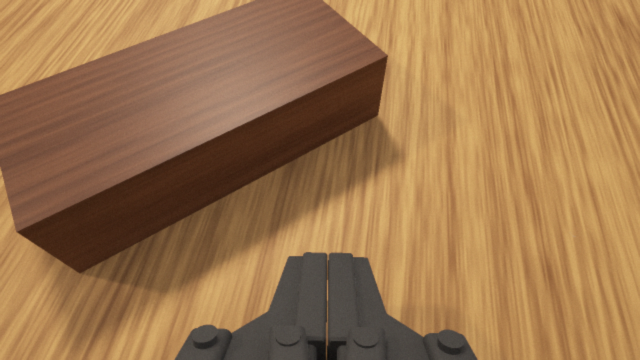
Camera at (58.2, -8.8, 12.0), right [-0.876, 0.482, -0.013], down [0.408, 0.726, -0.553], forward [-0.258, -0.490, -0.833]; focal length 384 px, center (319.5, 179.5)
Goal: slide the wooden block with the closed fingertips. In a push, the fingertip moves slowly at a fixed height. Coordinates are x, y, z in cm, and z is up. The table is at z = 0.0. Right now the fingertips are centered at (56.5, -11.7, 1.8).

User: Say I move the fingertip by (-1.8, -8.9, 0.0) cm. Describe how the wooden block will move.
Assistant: It slides, and turns counterclockwise by about 30° (seen from above).

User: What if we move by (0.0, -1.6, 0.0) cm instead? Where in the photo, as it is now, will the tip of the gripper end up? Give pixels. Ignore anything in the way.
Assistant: (299, 236)

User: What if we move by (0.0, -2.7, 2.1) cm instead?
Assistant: (276, 169)

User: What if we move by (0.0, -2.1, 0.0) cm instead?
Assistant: (292, 223)
